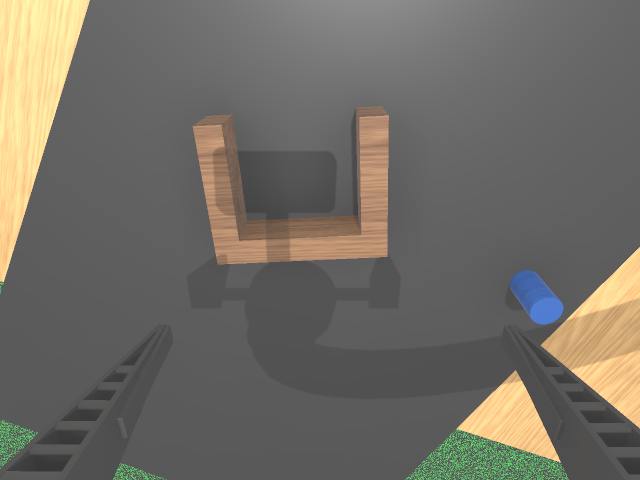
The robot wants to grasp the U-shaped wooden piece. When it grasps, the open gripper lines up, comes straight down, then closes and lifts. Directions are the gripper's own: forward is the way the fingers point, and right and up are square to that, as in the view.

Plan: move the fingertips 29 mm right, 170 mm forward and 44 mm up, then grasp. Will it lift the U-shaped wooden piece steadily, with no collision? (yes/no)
no

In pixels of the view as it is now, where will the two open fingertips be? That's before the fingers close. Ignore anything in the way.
(294, 103) and (462, 102)

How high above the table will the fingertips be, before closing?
18 mm
